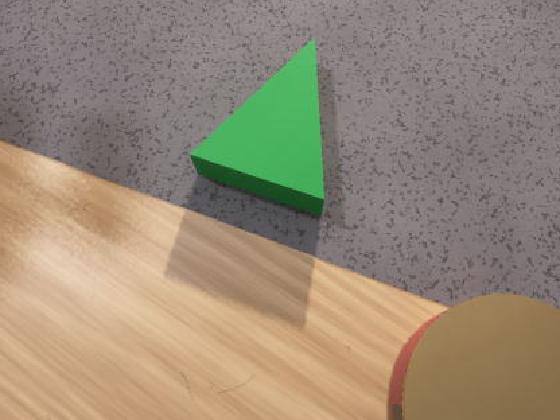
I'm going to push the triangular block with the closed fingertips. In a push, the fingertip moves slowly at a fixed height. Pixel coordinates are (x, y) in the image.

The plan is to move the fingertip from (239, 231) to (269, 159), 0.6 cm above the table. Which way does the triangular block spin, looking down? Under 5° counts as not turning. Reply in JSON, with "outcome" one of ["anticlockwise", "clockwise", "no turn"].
{"outcome": "no turn"}

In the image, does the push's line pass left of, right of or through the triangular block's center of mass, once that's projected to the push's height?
Through it

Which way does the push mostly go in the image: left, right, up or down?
up
